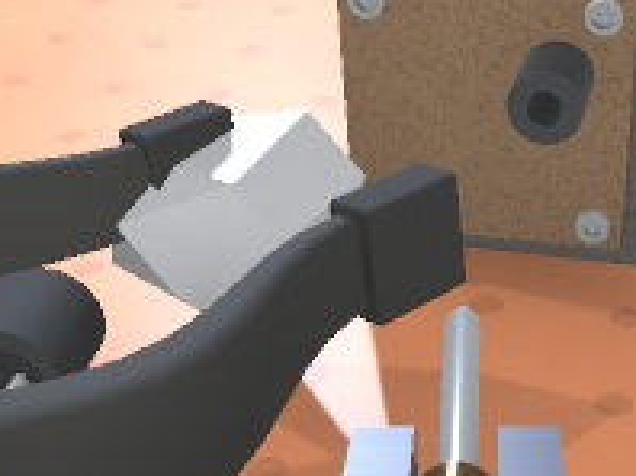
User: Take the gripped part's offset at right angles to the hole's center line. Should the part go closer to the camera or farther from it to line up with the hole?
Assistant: Farther
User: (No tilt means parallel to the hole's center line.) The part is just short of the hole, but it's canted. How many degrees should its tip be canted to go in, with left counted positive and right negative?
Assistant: -10°
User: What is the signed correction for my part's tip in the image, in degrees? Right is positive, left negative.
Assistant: 10°
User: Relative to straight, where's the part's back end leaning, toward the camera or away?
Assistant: It's leaning toward the camera.
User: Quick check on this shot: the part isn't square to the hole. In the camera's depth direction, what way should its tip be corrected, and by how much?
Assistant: Toward the camera, 7°
